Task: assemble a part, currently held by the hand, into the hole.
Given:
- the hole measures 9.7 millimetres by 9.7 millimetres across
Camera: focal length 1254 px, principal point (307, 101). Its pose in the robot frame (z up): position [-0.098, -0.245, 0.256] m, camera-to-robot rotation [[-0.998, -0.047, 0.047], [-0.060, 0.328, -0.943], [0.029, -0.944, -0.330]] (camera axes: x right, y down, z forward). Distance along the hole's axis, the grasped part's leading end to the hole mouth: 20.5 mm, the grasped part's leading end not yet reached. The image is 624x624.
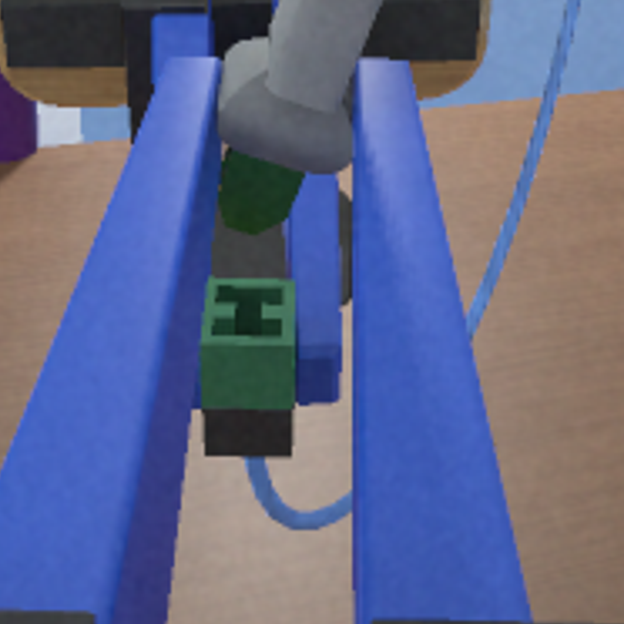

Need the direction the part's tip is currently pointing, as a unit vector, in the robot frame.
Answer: [0.32, -0.07, -0.95]
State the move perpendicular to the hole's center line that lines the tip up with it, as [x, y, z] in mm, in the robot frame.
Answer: [-0.2, -4.7, 1.4]
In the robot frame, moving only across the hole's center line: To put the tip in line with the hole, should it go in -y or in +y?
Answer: -y
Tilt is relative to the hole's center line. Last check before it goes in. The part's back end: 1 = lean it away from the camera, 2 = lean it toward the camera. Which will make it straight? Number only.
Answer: 2
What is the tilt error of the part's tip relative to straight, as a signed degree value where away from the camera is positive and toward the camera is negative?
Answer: -10.2°
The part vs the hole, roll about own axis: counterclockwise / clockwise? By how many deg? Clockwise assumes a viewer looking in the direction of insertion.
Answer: 0.0°
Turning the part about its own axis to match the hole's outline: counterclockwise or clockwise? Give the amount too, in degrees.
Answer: 0.0°
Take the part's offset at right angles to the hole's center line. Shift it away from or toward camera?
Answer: Away
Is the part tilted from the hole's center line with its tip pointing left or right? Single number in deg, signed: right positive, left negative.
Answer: -19.9
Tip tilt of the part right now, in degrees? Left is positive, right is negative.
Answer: +19.9°
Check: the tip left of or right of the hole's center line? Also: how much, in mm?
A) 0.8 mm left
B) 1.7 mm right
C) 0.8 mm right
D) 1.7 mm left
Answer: A
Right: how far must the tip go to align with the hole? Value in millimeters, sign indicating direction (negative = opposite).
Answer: 0.8
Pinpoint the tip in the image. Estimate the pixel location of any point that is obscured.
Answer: (240, 223)
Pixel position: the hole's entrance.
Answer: (248, 310)
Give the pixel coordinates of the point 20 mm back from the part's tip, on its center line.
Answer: (293, 88)
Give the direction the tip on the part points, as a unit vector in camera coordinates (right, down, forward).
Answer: [-0.34, 0.86, 0.39]
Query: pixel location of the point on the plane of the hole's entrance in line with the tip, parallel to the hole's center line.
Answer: (243, 336)
